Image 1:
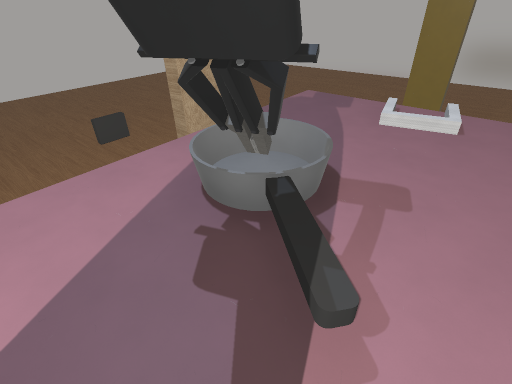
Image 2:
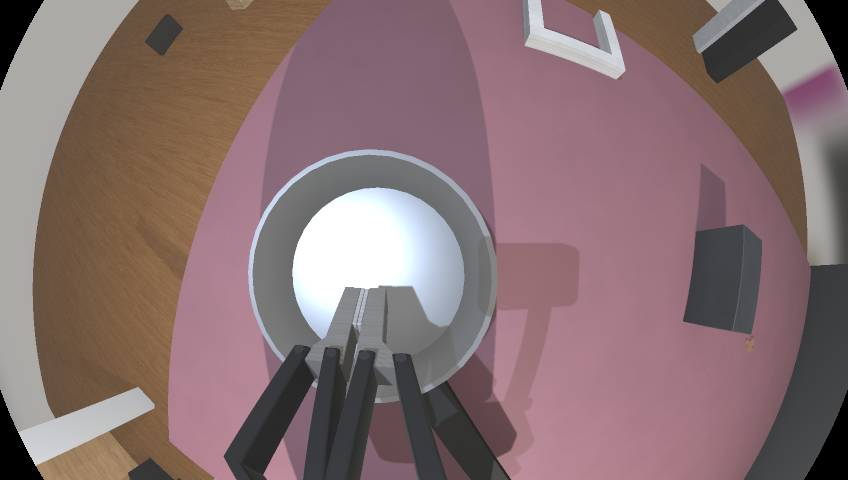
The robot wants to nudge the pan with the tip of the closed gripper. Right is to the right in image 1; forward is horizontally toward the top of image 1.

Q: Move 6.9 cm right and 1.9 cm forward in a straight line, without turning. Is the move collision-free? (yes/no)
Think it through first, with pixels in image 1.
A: Path of the gripper's tip: (259, 146) to (322, 138)
Height above the table: 4.2 cm to 4.2 cm
After 6.2 cm, a finger hits the pan at (326, 136).
Answer: no
